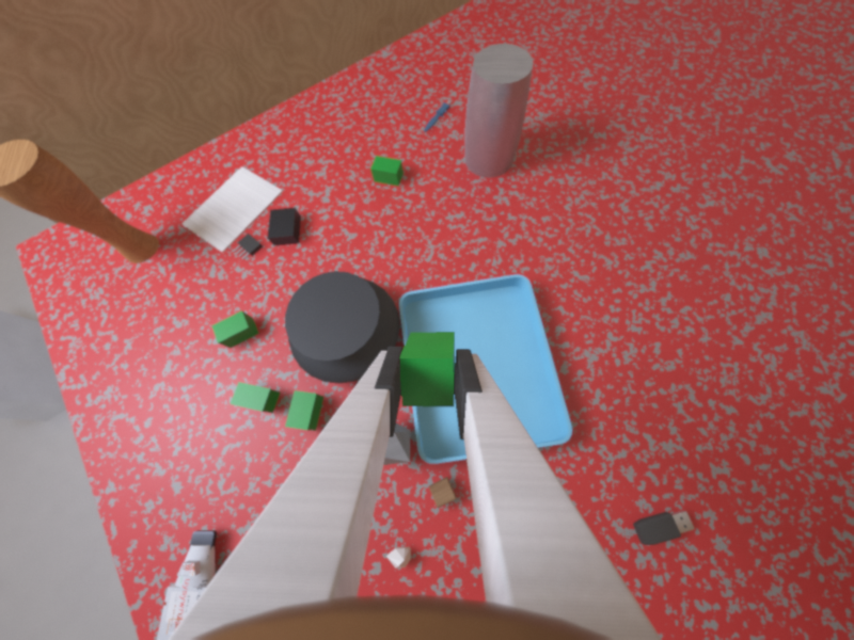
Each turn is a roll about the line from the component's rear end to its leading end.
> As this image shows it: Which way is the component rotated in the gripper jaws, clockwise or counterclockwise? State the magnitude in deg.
Counterclockwise, 4°
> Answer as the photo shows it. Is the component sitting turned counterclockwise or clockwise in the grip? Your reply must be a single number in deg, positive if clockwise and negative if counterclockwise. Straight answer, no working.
-4
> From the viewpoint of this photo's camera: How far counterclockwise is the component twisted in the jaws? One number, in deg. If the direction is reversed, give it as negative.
+4
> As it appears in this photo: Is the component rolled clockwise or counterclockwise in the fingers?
Counterclockwise
